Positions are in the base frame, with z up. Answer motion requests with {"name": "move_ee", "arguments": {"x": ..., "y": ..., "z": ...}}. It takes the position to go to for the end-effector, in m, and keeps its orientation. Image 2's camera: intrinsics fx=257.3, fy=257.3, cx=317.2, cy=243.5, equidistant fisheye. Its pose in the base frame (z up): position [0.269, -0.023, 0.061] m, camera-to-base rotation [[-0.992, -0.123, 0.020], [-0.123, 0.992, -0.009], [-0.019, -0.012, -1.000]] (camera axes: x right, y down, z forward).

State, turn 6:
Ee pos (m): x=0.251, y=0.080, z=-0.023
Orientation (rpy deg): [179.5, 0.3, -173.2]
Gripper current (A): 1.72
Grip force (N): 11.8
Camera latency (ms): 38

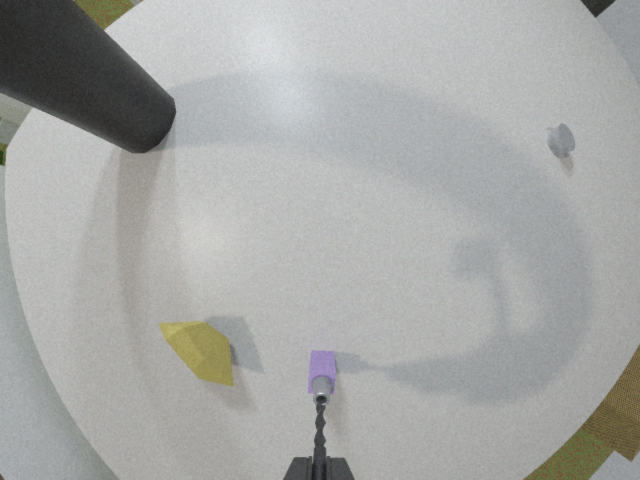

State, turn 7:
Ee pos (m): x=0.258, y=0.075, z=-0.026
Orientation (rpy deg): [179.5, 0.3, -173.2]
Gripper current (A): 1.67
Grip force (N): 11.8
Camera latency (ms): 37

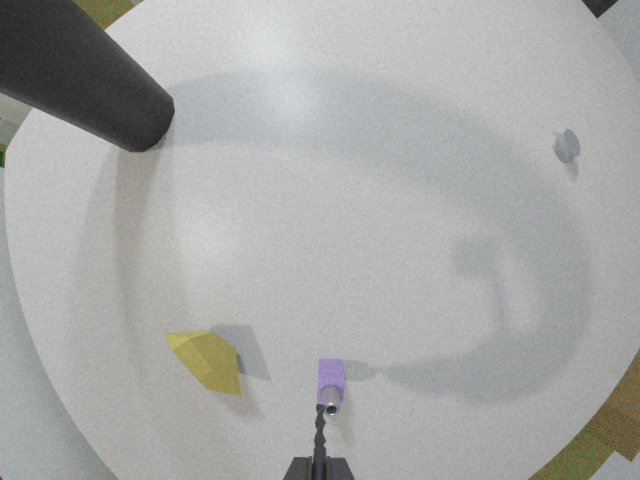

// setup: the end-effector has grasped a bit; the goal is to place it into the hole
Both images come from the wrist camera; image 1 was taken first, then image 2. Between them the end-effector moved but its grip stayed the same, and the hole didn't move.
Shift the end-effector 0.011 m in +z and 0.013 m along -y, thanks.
{"name": "move_ee", "arguments": {"x": 0.258, "y": 0.062, "z": -0.015}}

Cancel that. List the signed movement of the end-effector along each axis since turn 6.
x=0.007, y=-0.005, z=-0.003

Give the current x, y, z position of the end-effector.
x=0.258, y=0.075, z=-0.026
